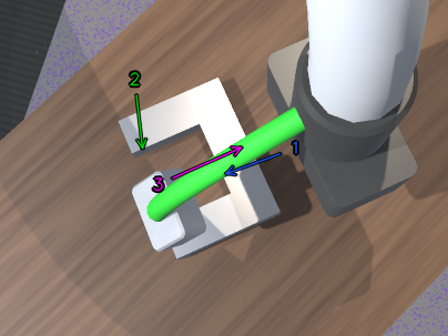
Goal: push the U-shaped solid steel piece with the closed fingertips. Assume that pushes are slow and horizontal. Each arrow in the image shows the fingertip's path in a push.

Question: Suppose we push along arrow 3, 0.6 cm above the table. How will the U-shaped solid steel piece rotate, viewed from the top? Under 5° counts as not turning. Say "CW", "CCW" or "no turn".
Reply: no turn
